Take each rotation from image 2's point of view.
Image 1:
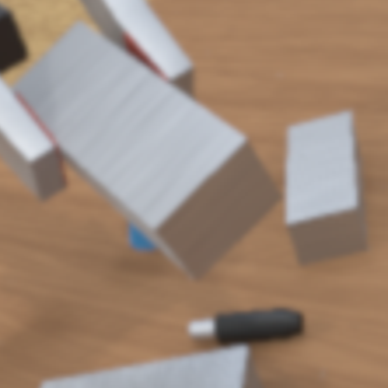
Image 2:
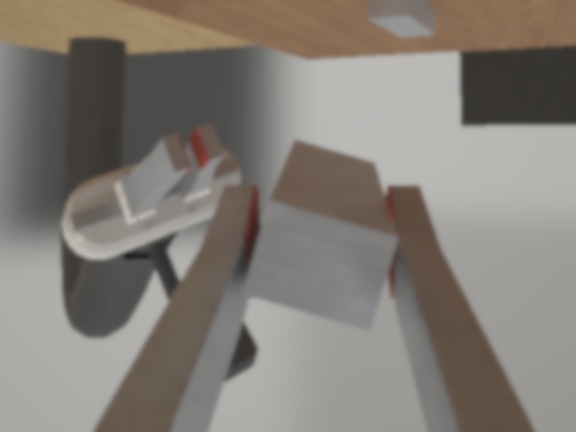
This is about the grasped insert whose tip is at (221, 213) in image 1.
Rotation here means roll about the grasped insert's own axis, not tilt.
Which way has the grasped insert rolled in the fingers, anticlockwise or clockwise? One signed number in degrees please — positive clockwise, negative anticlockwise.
16
